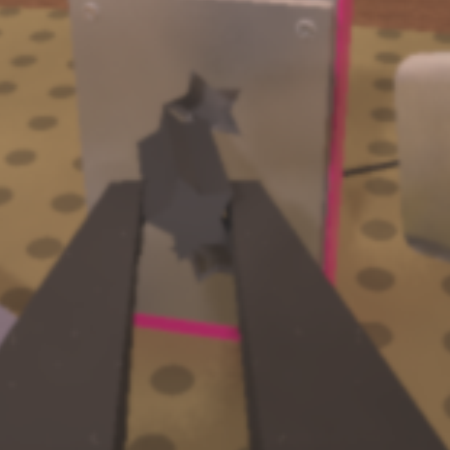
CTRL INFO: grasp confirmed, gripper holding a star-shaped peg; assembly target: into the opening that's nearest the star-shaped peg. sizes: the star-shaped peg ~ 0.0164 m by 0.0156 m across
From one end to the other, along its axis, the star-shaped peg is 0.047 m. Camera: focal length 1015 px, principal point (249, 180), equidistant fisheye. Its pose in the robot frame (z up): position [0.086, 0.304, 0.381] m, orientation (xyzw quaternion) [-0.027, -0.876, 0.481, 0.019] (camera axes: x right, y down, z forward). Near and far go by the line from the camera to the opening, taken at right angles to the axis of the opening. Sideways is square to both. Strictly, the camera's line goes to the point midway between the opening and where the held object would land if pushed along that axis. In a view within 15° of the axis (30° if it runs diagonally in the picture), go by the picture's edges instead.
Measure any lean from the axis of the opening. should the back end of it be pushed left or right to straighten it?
left
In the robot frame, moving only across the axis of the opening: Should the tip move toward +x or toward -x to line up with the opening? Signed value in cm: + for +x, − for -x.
-0.2
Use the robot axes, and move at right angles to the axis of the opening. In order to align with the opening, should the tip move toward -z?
yes
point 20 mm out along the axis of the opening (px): (185, 151)
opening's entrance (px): (206, 109)
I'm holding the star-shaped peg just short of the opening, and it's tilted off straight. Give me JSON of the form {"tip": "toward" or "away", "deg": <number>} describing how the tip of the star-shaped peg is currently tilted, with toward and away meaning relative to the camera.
{"tip": "away", "deg": 20}
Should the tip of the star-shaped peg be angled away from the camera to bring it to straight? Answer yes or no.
no
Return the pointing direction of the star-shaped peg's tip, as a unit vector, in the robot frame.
[0.07, -0.97, -0.22]
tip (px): (175, 141)
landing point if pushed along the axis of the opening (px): (197, 100)
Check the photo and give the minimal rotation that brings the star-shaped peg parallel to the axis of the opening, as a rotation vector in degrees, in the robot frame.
[-13, 3, -19]
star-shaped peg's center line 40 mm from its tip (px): (190, 205)
